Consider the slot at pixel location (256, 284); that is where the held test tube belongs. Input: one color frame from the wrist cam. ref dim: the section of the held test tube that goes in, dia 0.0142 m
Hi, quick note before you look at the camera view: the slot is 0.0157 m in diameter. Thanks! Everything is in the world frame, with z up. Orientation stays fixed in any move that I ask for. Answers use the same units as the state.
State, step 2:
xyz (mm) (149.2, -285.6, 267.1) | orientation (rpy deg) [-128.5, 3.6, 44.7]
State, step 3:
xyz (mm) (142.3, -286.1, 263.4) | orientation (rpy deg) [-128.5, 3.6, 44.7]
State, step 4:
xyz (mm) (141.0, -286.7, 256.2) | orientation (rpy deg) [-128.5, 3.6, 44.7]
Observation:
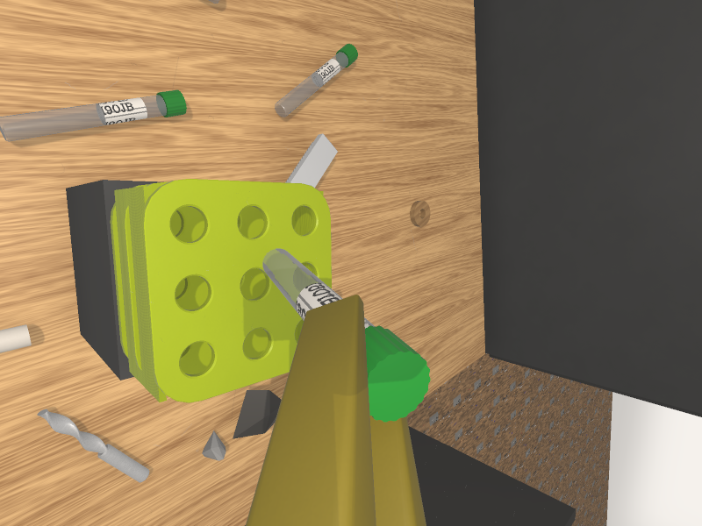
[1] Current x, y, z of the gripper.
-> (141.0, -286.7, 256.2)

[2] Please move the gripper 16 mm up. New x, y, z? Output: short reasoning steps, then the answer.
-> Now at (141.0, -286.7, 256.2)
Move by (0.0, 0.0, 16.0)
x: 141.0 + 0.0 = 141.0
y: -286.7 + 0.0 = -286.7
z: 256.2 + 16.0 = 272.2
So: (141.0, -286.7, 272.2)

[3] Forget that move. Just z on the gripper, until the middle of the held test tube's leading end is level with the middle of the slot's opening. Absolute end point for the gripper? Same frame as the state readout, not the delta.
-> (141.0, -286.7, 244.8)

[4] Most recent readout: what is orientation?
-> [-128.5, 3.6, 44.7]
